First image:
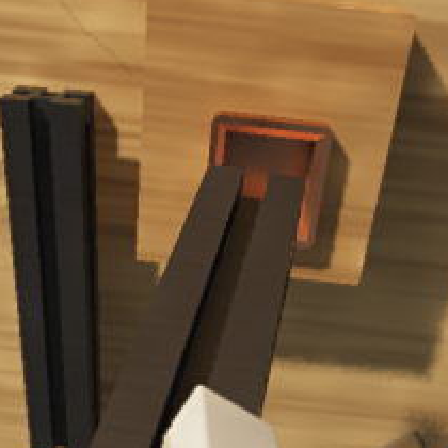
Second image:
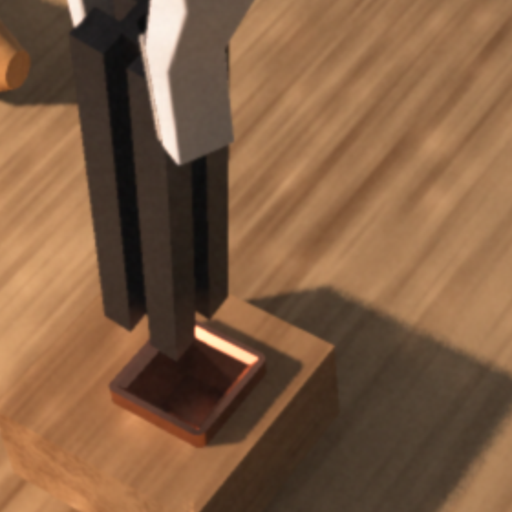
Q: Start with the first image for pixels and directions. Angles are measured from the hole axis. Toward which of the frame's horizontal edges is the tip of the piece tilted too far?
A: Toward the top edge
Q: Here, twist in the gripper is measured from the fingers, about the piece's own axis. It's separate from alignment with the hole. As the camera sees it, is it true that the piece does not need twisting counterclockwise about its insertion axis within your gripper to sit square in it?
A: Yes
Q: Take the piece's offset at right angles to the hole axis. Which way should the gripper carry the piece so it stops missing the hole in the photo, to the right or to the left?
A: It should carry it to the right.
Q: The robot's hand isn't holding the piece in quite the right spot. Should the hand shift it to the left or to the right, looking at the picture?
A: It should shift it to the right.
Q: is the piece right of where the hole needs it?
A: no
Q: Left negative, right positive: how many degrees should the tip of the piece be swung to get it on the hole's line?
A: -7°
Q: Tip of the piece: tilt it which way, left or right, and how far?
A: 7° to the left
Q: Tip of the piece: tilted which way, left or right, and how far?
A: 7° to the right
